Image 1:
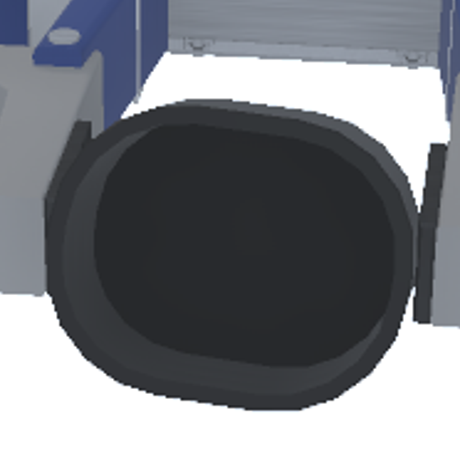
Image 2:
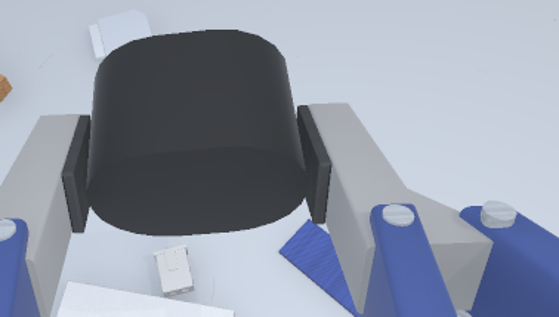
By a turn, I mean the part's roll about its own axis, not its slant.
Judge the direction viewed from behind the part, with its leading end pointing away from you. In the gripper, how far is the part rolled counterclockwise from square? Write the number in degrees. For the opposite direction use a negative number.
4
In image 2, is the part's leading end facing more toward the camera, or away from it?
Away
